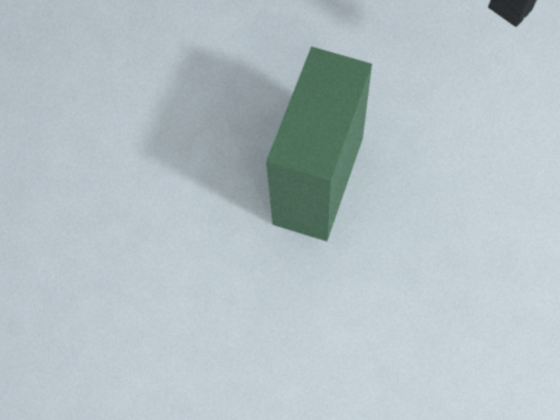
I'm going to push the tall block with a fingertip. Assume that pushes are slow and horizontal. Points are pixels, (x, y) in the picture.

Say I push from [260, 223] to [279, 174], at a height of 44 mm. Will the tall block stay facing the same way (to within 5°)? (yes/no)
no
